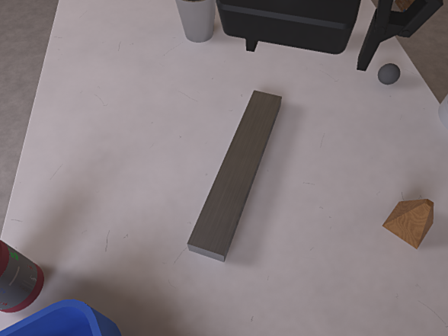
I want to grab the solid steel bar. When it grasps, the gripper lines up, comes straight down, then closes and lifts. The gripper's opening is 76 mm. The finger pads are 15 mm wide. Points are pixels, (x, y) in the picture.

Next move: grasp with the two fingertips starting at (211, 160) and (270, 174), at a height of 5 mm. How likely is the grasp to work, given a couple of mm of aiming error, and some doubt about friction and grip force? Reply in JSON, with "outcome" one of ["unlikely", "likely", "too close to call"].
{"outcome": "too close to call"}
